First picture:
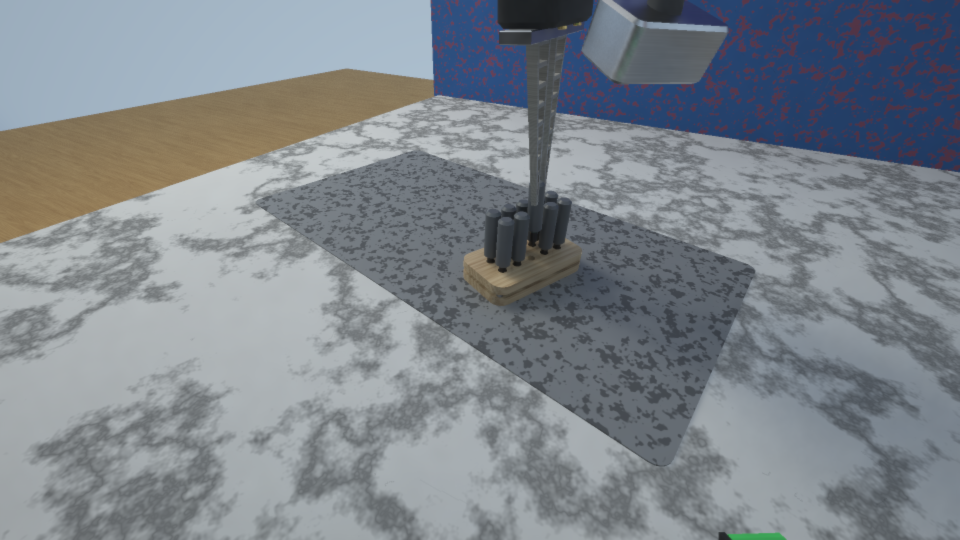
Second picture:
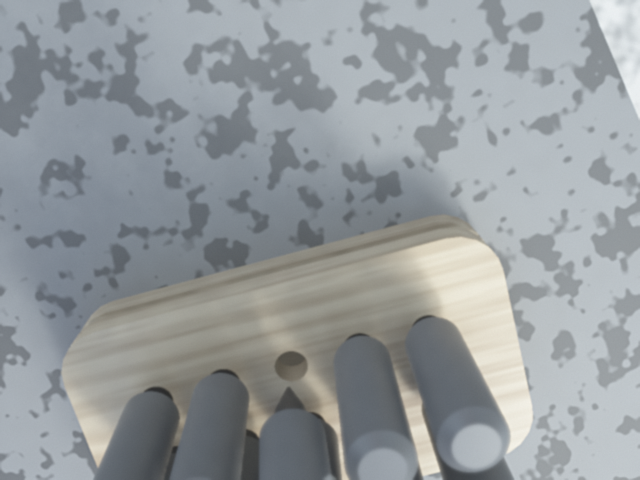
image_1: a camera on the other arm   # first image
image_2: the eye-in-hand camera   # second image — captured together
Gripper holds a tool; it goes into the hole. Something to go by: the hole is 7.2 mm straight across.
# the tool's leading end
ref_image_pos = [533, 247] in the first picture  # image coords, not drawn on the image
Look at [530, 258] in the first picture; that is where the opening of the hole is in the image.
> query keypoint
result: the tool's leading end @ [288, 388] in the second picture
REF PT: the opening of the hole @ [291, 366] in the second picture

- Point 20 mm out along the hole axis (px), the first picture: [533, 237]
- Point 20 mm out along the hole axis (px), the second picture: [290, 413]
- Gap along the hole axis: 11 mm
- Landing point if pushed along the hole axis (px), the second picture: [289, 364]
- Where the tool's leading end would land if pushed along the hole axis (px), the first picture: [531, 258]

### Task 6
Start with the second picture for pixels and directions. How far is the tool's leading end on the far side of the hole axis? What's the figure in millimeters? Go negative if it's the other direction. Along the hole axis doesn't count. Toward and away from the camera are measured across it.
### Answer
0

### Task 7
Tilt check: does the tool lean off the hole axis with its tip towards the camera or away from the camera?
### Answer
Towards

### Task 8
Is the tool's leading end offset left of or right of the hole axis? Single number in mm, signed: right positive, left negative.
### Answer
-1

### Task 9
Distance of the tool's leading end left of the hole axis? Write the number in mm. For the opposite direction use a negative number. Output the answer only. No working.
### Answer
1

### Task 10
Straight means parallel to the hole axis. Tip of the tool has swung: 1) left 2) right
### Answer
1

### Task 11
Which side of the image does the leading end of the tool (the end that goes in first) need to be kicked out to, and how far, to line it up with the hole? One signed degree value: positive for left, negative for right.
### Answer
-3°

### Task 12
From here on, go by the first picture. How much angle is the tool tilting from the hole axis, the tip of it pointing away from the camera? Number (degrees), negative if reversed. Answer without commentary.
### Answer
0

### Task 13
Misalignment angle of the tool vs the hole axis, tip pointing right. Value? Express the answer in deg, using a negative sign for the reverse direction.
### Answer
3

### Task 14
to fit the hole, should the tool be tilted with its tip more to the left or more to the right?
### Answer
left
